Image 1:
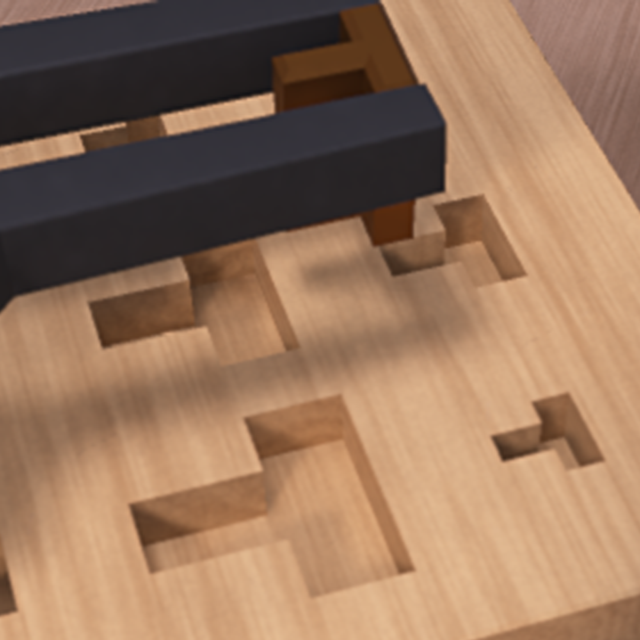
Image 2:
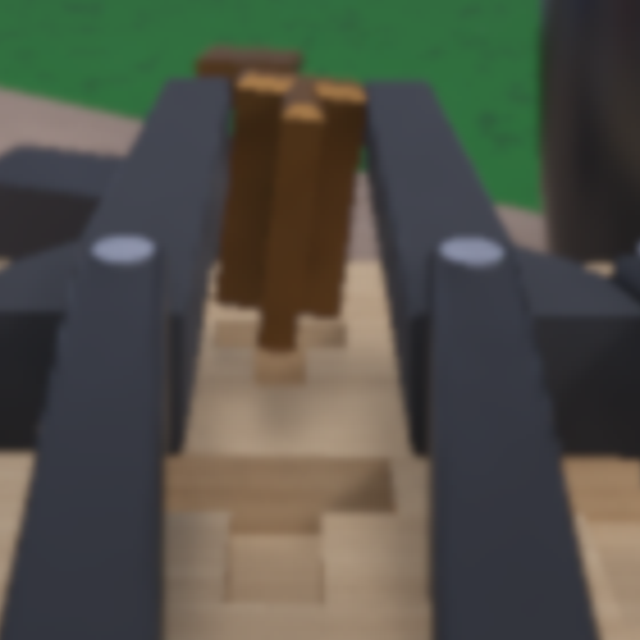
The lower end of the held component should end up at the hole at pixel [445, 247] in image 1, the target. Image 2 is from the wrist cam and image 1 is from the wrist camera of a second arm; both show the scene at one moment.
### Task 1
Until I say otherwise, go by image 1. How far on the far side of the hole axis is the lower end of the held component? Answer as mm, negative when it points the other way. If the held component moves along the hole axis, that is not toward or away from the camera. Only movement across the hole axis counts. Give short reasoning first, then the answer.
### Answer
Image 1: leading end at [338, 213], hole at [445, 247]
Image 2: leading end at [276, 326], hole at [280, 351]
Let g be the gap along the axis, d the offset away from image 1's camera, and s the offset to the right in image 1
s ≈ -14.7 mm
In image 1 it looks 4.1 mm out along the axis: 0.74 g + 0.68 d + 0.03 s = 4.1
In image 2 it looks -0.5 mm across the axis (right is positive): -0.95 d + 0.32 s = -0.5
Solving: g = 10.2 mm, d = -4.4 mm
=> -4.4
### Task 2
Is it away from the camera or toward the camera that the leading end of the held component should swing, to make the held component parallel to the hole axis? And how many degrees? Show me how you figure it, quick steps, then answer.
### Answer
Leading end at [338, 213]
20 mm back along its center line: [339, 103]
If it were straight, that would be at [334, 91]
The difference has a component of 11.1 px toward the camera
At about 5.07 px/mm, that's 11.1 / 5.07 = 2.2 mm
Its back end leans asin(2.2 / 20) = 6° that way, so its leading end points away from the camera
=> toward, 6°
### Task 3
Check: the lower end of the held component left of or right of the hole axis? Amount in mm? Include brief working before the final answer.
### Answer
Leading end at [338, 213], hole at [445, 247]
Gap along the axis ≈ 10.2 mm
Pushed straight in, it lands at [340, 269]
Its miss has a component of 105.1 px left
Scale that way ≈ 7.17 px/mm
Offset = 105.1 / 7.17 = 14.7 mm
=> left, 14.7 mm
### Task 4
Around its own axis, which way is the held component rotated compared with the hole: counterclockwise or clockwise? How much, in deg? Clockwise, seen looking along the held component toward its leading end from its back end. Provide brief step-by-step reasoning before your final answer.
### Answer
Across its leading end, its midline runs from [289, 224] to [386, 203]
Matched to the hole, that would run from [289, 224] to [386, 203]
So it's rolled about 0°
=> 0°
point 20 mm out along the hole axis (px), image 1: [449, 133]
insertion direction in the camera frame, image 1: [-0.02, 0.61, 0.79]
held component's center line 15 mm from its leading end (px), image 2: [290, 202]
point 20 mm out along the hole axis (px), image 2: [280, 199]
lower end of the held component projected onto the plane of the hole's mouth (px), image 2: [276, 411]
